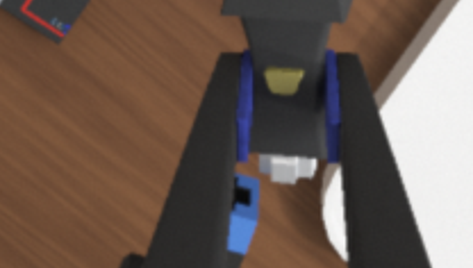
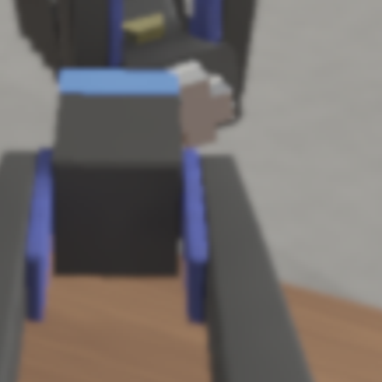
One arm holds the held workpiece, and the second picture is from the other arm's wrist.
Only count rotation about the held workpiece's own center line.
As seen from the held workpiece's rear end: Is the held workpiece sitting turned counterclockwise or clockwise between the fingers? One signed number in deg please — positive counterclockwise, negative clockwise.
-9.7
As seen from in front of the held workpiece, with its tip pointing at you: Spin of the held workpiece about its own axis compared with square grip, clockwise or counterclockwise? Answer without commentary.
counterclockwise
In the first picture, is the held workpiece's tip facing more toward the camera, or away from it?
away
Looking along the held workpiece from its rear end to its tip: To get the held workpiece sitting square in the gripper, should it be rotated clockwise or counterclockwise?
counterclockwise
